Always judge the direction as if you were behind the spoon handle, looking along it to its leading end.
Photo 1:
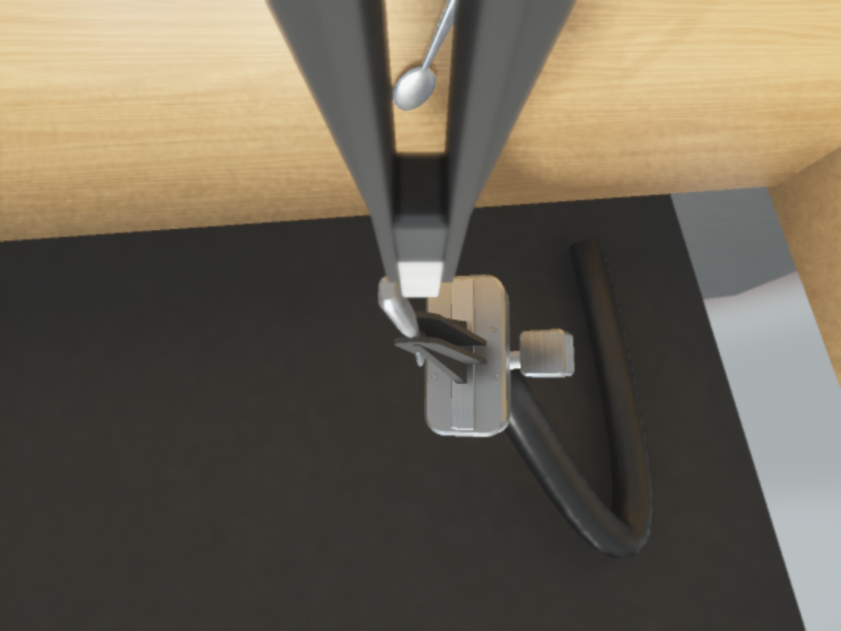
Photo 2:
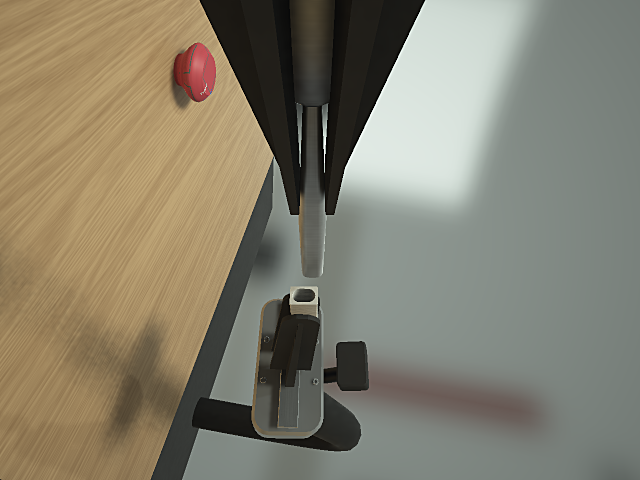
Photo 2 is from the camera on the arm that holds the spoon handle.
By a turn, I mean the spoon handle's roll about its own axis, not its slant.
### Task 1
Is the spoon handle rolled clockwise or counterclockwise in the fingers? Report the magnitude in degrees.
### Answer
0°
